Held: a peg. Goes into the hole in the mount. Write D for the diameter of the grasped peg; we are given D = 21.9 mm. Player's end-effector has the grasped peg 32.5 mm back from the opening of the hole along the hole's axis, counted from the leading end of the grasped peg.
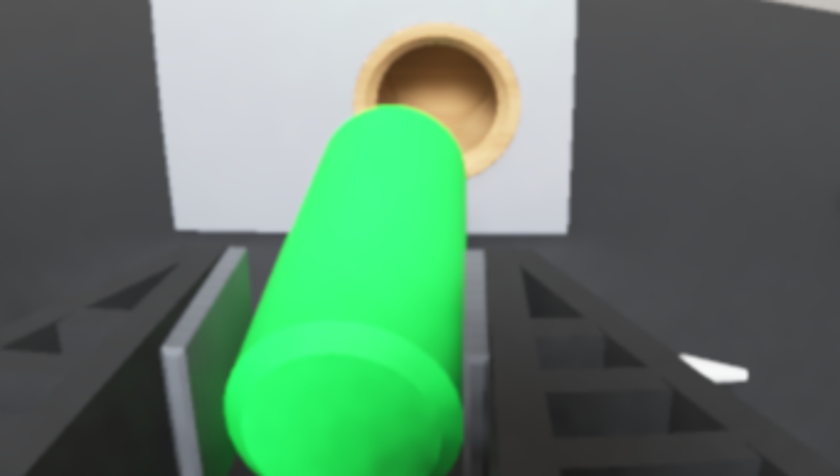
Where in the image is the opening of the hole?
(436, 106)

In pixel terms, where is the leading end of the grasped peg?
(394, 171)

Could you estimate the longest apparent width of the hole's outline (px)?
123 px

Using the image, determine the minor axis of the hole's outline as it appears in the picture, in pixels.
117 px

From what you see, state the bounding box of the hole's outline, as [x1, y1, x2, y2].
[375, 46, 498, 163]

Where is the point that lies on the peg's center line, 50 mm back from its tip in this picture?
(357, 350)

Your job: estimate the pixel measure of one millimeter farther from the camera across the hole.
5.2

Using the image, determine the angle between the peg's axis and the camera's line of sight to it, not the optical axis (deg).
21.9°

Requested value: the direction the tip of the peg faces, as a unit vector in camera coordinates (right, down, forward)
[0.00, -0.32, 0.95]

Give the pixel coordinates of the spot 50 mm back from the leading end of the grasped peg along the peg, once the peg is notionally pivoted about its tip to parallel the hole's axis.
(359, 354)

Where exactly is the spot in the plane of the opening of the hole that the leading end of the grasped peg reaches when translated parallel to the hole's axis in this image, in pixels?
(406, 104)

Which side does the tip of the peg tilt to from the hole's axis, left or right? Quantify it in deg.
Right, 0.4°

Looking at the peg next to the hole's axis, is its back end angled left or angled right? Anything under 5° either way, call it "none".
none
